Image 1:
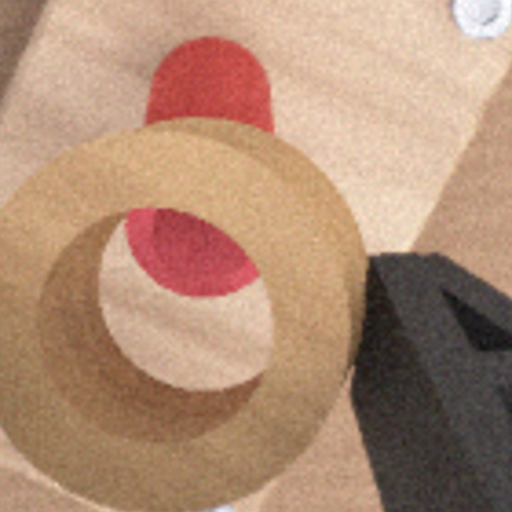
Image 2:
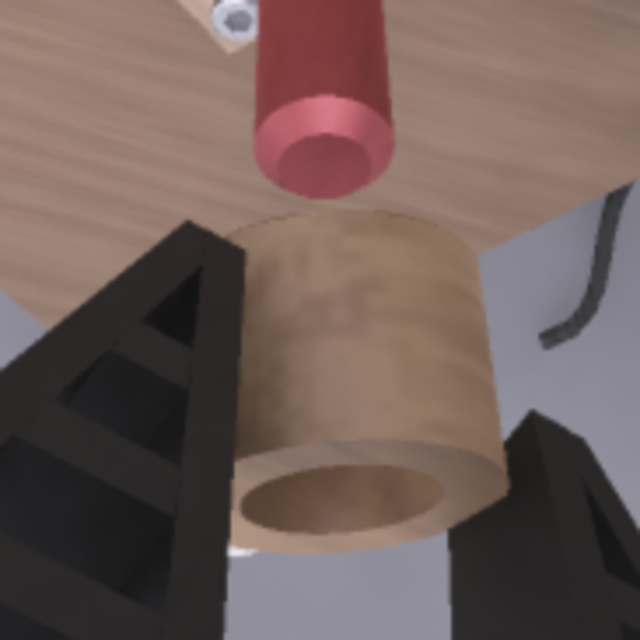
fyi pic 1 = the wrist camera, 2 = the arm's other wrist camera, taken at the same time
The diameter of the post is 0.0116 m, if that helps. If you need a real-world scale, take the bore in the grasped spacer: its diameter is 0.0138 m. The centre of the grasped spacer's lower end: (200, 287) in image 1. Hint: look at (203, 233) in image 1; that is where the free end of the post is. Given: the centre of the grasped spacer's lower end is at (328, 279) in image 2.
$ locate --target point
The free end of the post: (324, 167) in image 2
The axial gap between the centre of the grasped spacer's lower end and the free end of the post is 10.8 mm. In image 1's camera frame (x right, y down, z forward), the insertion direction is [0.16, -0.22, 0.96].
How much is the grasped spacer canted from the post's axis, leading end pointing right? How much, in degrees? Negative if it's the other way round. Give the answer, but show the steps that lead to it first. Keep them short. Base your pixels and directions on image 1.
Leading end at (200, 287)
10 mm back along its center line: (170, 312)
If it were straight, that would be at (197, 346)
The difference has a component of 28.4 px left
At about 16.65 px/mm, that's 28.4 / 16.65 = 1.7 mm
Its rear end leans asin(1.7 / 10) = 10° that way, so its leading end points right
Final answer: 10

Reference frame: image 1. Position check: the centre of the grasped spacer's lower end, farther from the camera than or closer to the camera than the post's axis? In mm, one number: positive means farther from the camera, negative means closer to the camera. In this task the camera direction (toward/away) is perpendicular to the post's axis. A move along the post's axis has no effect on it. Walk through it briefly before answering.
Image 1: leading end at (200, 287), post at (203, 233)
Image 2: leading end at (328, 279), post at (324, 167)
Let g be the gap along the axis, d the offset away from image 1's camera, and s the offset to the right in image 1
s ≈ 0.0 mm
In image 1 it looks 3.6 mm out along the axis: 0.32 g + 0.95 d = 3.6
In image 2 it looks 7.9 mm out along the axis: 0.74 g - 0.56 d - 0.37 s = 7.9
Solving: g = 10.8 mm, d = 0.2 mm
Final answer: 0.2

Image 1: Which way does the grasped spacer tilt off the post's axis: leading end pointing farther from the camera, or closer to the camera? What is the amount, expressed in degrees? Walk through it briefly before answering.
Leading end at (200, 287)
10 mm back along its center line: (170, 312)
If it were straight, that would be at (197, 346)
The difference has a component of 30.0 px closer to the camera
At about 15.42 px/mm, that's 30.0 / 15.42 = 1.9 mm
Its rear end leans asin(1.9 / 10) = 11° that way, so its leading end points farther from the camera
Final answer: Farther, 11 degrees

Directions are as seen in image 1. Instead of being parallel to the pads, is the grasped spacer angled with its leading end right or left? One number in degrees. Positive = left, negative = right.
-19

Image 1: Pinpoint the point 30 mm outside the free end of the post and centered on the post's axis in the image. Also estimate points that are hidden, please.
(193, 408)

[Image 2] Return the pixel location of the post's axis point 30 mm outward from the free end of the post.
(334, 538)

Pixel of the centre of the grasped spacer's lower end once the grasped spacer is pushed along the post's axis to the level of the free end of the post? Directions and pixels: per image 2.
(325, 166)

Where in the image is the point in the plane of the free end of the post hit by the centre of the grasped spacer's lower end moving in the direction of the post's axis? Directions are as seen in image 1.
(203, 234)

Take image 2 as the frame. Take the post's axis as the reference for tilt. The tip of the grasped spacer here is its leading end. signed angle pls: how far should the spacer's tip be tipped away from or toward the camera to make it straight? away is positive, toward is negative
+15°

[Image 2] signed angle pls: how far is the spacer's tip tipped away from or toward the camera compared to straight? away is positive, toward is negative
-15°
